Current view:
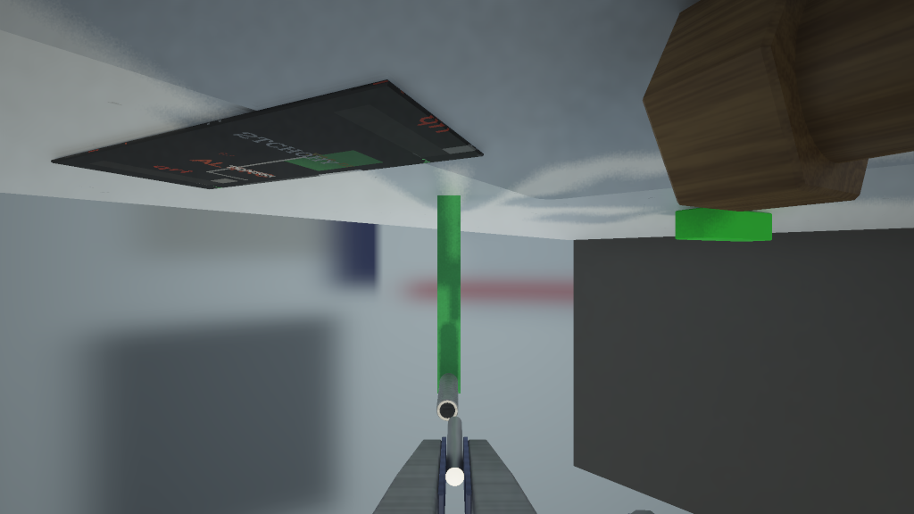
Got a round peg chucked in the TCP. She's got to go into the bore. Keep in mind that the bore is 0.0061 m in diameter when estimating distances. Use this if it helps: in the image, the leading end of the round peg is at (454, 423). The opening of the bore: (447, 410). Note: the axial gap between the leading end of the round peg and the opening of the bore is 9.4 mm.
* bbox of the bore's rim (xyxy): [439, 402, 455, 418]
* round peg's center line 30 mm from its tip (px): (454, 471)
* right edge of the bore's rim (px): (455, 410)
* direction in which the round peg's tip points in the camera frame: [0.00, 0.00, 1.00]
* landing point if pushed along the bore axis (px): (454, 412)

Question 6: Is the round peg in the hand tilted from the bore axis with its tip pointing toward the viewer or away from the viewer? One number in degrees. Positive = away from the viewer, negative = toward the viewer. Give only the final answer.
0.0
